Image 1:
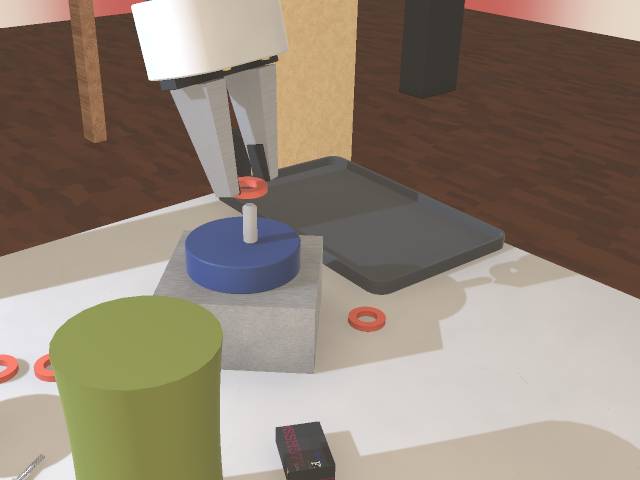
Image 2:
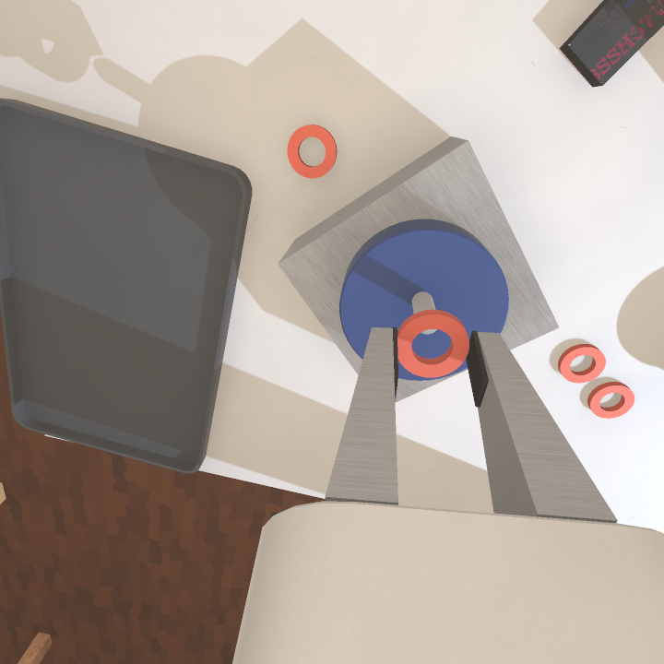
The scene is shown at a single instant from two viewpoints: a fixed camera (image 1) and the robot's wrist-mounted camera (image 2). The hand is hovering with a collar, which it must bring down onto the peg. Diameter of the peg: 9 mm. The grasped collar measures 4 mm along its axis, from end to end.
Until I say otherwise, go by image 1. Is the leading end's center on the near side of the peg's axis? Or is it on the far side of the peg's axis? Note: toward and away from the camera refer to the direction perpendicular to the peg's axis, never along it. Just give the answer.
far side
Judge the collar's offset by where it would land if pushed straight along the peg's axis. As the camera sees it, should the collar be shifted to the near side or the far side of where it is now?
the near side
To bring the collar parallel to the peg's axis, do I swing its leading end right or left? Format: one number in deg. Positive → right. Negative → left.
0
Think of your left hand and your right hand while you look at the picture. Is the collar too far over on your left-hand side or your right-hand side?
It's too far over on the left-hand side.
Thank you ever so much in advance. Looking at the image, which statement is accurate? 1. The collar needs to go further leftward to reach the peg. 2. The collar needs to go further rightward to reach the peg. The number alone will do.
2
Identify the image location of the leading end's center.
[246, 191]
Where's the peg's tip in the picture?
[249, 204]
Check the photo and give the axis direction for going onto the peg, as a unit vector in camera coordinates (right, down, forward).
[-0.02, 0.89, 0.45]
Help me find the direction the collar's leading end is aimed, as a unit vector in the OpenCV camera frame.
[-0.03, 0.90, 0.45]
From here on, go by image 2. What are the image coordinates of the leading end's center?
[430, 341]
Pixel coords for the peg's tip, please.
[428, 325]
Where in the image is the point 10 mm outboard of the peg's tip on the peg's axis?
[430, 337]
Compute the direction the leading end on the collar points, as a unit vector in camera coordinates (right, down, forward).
[0.10, -0.45, 0.89]
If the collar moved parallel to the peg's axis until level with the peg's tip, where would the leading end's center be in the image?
[428, 330]
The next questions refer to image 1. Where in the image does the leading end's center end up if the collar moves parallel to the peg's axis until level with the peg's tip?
[246, 204]
